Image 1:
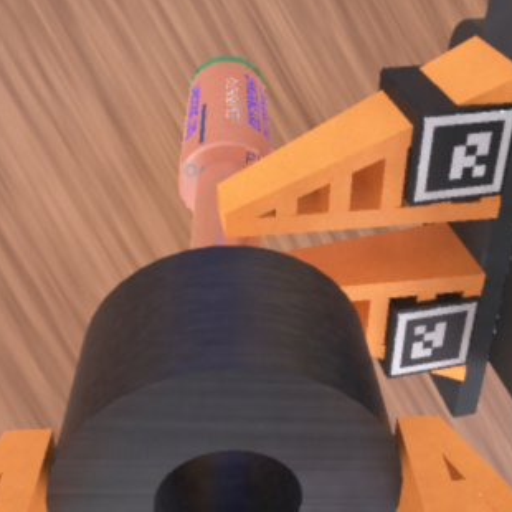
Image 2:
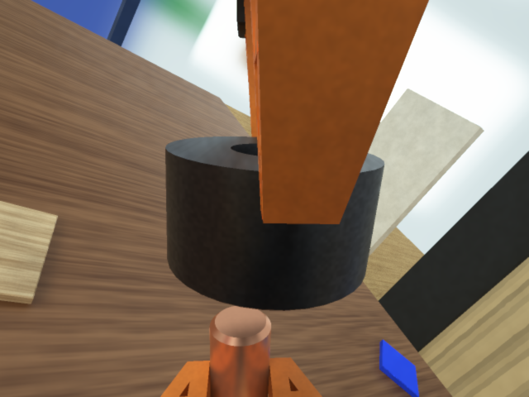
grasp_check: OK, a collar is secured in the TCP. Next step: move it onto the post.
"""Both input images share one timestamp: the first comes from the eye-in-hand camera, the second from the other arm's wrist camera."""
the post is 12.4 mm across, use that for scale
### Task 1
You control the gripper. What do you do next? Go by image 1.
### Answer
Shift the collar 4.7 mm further from the camera. Then guide it straight on.

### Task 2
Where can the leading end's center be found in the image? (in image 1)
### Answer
x=226, y=360

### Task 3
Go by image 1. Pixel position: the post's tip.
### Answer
x=226, y=308

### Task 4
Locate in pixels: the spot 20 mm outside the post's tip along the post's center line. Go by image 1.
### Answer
x=226, y=419

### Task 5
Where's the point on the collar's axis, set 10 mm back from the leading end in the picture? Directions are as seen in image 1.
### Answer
x=227, y=424

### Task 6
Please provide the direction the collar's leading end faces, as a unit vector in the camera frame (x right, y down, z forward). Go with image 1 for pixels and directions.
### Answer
[-0.09, -0.41, 0.91]

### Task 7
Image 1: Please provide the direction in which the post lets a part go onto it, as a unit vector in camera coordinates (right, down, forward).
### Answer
[-0.07, -0.44, 0.89]

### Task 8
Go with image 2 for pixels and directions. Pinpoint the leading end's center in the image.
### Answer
x=266, y=253

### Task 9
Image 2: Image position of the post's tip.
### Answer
x=240, y=320

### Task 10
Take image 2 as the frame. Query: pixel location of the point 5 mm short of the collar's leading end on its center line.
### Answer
x=268, y=228

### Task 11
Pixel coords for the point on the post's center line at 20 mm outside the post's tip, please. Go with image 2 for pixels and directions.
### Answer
x=242, y=227

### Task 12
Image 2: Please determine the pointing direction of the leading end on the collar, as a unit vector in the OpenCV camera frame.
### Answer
[-0.07, 0.96, 0.29]

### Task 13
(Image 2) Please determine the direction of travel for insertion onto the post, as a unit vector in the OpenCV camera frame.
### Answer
[-0.04, 0.96, 0.28]

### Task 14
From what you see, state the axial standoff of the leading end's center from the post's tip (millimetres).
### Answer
14.8 mm

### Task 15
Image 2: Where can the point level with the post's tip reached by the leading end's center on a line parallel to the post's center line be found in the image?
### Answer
x=264, y=320

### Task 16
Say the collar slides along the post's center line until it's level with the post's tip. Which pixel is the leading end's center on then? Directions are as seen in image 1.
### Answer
x=226, y=283
